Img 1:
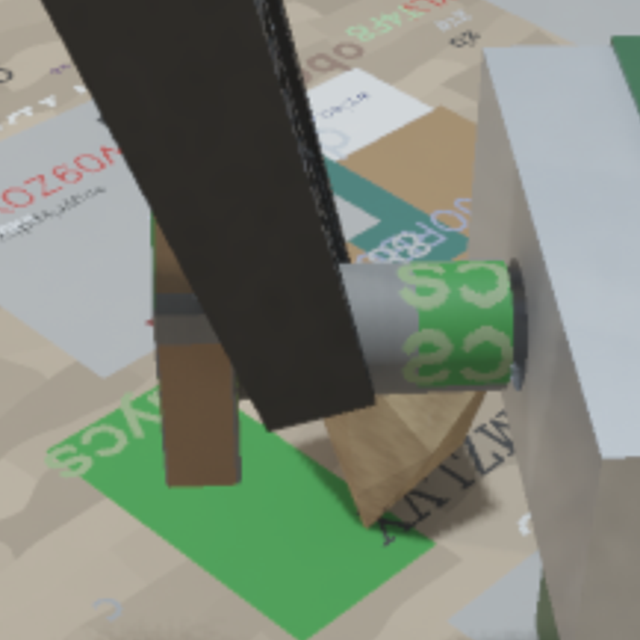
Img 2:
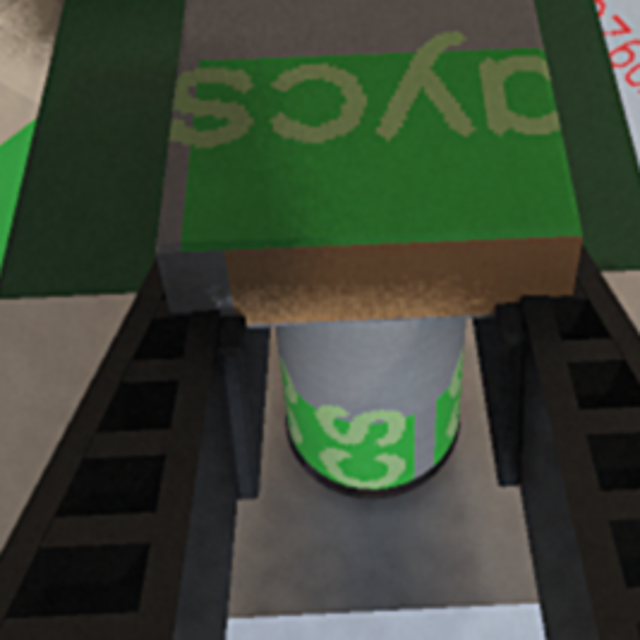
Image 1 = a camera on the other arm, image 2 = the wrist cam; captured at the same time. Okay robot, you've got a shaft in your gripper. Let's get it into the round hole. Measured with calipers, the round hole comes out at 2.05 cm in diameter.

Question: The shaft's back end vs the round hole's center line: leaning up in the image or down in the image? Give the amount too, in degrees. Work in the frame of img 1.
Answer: 0.2° up
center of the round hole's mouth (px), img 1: (515, 324)
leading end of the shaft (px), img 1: (502, 324)
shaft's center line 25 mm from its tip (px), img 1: (339, 330)
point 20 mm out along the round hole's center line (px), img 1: (386, 329)
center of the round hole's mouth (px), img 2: (372, 414)
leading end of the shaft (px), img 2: (373, 405)
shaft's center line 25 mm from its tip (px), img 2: (369, 278)
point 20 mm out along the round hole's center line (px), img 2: (368, 317)
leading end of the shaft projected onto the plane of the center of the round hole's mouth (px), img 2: (373, 414)
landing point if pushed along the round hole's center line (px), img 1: (515, 324)
